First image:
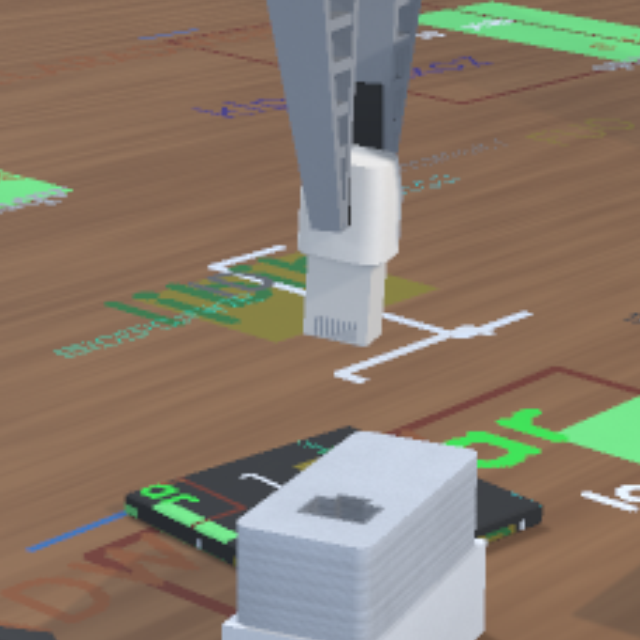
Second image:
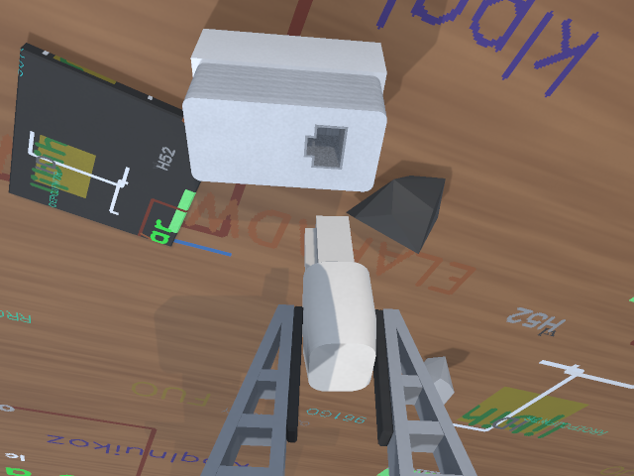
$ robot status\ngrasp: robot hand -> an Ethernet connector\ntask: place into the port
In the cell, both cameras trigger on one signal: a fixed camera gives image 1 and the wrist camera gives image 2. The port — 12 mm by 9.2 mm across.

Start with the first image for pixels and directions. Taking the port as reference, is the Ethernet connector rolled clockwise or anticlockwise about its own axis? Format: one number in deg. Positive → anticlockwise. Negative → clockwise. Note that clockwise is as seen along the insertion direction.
2

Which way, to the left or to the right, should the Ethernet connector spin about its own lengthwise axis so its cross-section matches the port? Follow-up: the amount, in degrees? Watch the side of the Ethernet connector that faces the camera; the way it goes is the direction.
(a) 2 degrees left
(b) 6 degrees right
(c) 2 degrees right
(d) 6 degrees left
a

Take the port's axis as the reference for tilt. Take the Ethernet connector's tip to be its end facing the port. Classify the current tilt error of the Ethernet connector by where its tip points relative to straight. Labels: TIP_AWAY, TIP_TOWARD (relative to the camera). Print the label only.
TIP_AWAY

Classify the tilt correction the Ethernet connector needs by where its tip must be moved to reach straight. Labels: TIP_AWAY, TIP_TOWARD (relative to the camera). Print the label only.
TIP_TOWARD

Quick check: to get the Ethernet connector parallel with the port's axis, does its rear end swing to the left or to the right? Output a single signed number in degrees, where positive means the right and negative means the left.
-3
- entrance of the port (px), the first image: (340,509)
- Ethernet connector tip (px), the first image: (342,335)
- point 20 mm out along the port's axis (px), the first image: (342,401)
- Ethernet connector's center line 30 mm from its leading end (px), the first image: (353,167)
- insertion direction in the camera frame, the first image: [-0.05, 0.97, 0.26]
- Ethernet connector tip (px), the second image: (330,236)
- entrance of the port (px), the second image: (328,147)
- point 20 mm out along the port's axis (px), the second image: (329,198)
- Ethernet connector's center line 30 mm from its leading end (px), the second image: (340,357)
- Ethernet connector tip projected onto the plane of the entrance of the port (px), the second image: (328,148)
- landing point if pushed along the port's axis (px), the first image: (339,509)
